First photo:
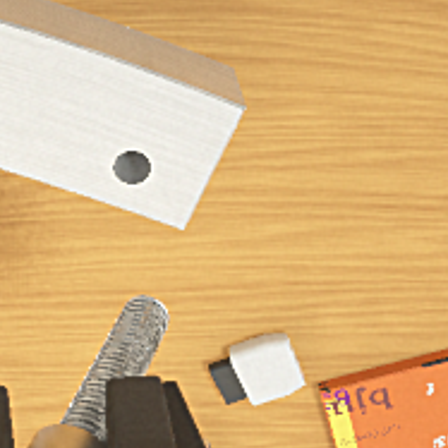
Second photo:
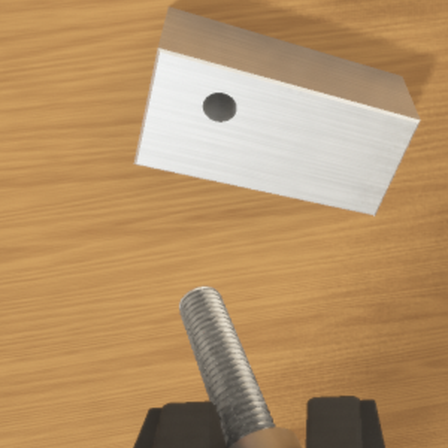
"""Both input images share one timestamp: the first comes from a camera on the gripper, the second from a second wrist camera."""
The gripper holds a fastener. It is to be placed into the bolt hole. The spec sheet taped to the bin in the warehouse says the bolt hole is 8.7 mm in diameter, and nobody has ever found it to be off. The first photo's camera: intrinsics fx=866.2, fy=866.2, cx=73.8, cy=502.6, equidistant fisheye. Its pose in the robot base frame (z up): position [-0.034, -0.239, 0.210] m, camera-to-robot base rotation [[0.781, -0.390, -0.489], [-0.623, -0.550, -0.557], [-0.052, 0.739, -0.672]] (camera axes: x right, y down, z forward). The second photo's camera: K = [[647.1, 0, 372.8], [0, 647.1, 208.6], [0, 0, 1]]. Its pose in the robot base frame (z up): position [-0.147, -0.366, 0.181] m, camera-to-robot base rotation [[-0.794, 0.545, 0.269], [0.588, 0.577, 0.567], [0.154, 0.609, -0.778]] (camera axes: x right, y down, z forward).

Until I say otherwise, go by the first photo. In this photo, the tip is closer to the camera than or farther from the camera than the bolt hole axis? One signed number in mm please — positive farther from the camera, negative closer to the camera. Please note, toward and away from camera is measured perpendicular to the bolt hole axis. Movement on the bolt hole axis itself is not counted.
-4.5

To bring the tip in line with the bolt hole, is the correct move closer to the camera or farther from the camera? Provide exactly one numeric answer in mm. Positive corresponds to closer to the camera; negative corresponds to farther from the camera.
-4.5

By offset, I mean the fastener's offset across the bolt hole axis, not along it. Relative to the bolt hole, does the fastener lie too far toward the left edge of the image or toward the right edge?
It lies too far toward the right edge.

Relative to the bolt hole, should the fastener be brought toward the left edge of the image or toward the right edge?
It should be brought toward the left edge.

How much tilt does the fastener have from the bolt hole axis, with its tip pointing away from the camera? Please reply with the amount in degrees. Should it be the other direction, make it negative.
0
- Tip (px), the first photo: (147, 314)
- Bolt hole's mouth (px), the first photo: (132, 167)
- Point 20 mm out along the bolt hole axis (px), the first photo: (132, 208)
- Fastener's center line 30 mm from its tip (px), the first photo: (85, 434)
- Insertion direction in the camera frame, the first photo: [0.05, -0.74, 0.67]
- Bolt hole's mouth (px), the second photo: (219, 107)
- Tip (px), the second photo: (199, 301)
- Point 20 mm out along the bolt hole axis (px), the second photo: (217, 148)
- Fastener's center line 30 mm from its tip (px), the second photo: (248, 429)
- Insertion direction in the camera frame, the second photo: [-0.15, -0.61, 0.78]
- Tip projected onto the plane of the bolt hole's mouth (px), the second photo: (213, 123)
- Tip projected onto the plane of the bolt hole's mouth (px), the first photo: (142, 149)

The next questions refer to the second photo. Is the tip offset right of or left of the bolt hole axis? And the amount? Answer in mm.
Left, 1.4 mm

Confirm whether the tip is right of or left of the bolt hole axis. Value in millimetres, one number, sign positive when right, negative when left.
-1.4
